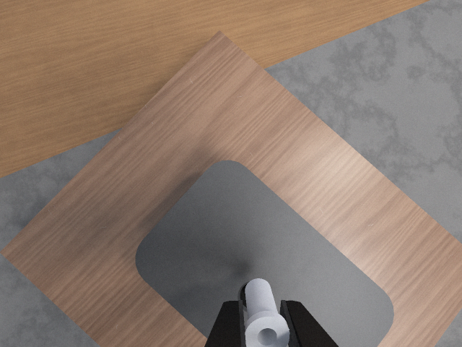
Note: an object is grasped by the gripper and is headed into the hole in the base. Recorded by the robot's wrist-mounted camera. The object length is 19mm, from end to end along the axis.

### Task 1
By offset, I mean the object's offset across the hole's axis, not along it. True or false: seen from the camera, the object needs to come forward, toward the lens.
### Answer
False

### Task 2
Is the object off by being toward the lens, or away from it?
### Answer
Toward the lens, 7.1 mm.

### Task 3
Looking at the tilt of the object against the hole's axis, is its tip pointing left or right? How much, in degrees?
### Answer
right, 4°

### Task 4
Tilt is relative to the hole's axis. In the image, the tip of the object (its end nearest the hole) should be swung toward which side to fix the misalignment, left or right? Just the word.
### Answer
left

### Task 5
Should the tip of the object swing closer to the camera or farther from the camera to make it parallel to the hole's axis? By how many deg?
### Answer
farther, 13°

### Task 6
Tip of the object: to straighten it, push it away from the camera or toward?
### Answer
Away

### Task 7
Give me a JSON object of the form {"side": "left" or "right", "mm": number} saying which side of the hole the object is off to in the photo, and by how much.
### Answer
{"side": "right", "mm": 2.5}
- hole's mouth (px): (253, 296)
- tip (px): (257, 290)
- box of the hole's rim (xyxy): [240, 283, 266, 310]
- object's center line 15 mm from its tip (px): (264, 325)
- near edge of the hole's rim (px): (249, 283)
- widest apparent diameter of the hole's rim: 27 px
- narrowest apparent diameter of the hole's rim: 26 px
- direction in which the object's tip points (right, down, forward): [-0.04, -0.15, 0.99]

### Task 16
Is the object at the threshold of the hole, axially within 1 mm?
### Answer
no
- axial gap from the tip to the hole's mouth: 10.7 mm
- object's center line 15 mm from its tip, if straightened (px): (265, 314)
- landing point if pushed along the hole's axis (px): (254, 278)
